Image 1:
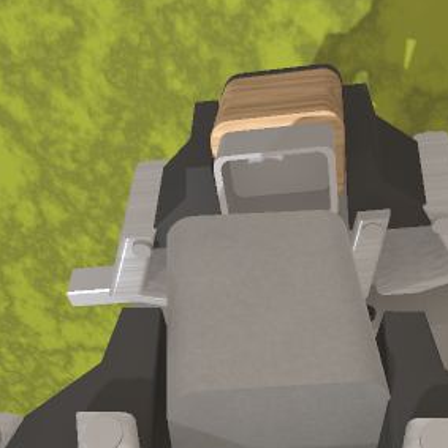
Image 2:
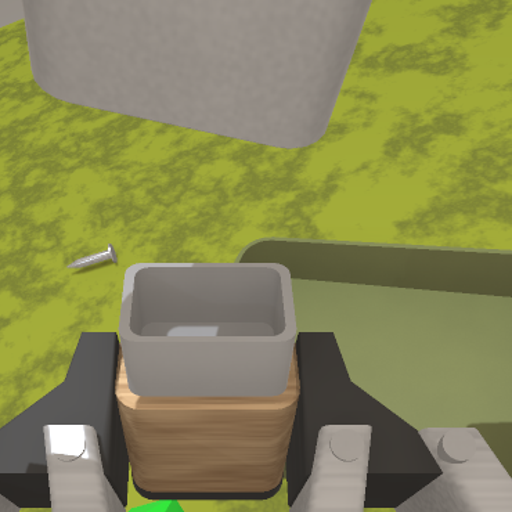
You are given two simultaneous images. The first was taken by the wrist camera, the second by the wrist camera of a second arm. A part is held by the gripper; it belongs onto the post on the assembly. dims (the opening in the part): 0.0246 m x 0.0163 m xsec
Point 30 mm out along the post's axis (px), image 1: [268, 272]
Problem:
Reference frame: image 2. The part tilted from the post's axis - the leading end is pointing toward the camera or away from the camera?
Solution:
Away
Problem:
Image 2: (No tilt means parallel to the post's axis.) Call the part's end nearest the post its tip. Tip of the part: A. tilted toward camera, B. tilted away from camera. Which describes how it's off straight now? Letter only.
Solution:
B
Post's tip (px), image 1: [276, 188]
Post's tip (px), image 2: [207, 300]
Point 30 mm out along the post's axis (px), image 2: [207, 70]
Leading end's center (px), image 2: [190, 60]
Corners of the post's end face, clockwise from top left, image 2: [126, 262], [288, 262], [298, 341], [117, 341]
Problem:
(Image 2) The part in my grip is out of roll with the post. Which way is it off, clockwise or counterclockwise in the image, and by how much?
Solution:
Clockwise, by 8°.
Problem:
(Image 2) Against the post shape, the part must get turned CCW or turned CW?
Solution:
CCW
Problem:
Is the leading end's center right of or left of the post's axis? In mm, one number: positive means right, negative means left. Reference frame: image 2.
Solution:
-2
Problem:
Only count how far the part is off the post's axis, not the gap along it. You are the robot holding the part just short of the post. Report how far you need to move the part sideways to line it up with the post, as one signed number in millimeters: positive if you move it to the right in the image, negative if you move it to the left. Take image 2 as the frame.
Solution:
+2 mm
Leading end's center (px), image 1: [256, 262]
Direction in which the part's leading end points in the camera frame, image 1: [-0.08, -0.77, 0.63]
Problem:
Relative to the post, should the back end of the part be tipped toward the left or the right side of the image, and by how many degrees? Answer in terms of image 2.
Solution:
Toward the left side, 7 degrees
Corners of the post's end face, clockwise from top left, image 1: [211, 157], [334, 145], [338, 218], [224, 228]
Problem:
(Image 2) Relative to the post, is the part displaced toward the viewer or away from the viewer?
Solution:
Away from the viewer
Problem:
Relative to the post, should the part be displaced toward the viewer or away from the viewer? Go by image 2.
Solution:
Toward the viewer
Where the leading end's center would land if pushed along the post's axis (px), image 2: [195, 289]
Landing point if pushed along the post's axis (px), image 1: [267, 179]
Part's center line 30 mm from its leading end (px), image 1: [274, 407]
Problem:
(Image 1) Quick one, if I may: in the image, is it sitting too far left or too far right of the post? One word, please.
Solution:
left
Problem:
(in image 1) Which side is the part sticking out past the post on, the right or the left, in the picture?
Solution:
left
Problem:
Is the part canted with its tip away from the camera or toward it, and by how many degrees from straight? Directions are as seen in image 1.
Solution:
Tip toward the camera, 7°
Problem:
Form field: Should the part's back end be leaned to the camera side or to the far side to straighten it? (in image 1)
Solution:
The back end should be leaned 7° to the camera side.
